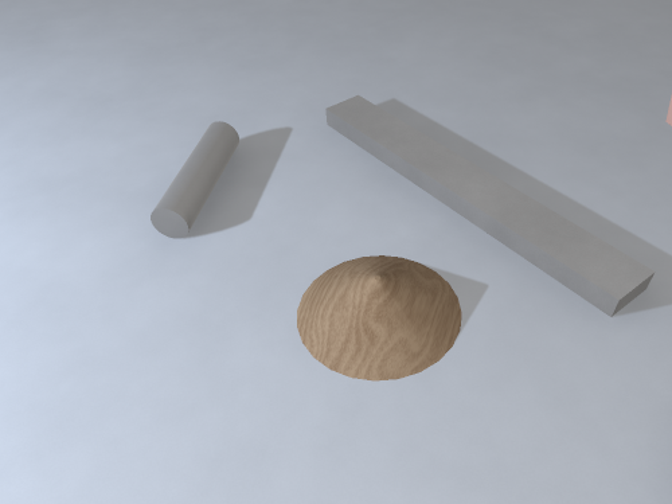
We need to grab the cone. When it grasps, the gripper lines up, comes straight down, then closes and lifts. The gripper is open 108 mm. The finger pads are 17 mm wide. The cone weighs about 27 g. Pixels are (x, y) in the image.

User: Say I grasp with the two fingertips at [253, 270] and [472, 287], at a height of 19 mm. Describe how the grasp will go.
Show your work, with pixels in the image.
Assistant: Way in: clear.
The fingers overlap it by 6 mm from their tips.
They meet a corner or a slope.
That's too steep for friction to hold.
Answer: It slips out of the fingers as they lift.
